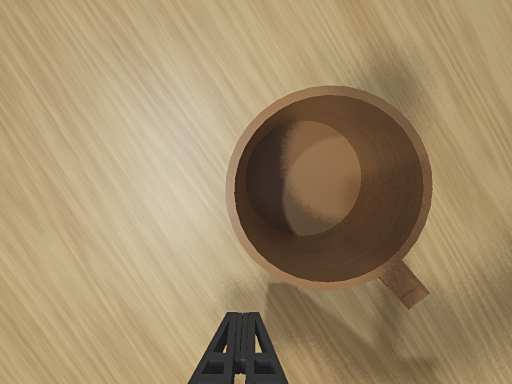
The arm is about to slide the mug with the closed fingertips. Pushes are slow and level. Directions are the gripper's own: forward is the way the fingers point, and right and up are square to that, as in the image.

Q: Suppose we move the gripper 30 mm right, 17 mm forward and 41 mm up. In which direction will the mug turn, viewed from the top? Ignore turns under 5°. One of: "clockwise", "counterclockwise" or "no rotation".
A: no rotation

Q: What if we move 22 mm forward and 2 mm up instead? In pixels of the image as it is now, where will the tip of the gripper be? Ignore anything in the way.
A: (245, 281)

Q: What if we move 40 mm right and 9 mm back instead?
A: (334, 337)

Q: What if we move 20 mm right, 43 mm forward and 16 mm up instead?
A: (282, 234)
